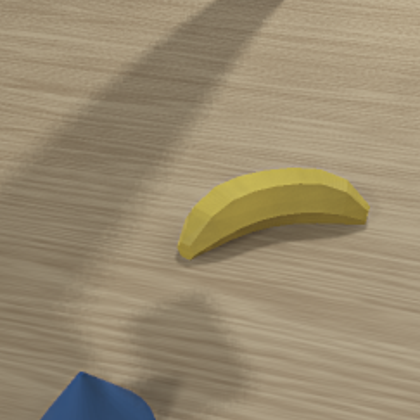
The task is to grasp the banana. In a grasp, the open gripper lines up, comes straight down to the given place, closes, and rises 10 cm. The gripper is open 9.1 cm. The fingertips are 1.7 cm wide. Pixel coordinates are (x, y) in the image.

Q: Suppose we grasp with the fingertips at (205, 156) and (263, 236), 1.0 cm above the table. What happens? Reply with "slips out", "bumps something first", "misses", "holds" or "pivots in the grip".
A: holds
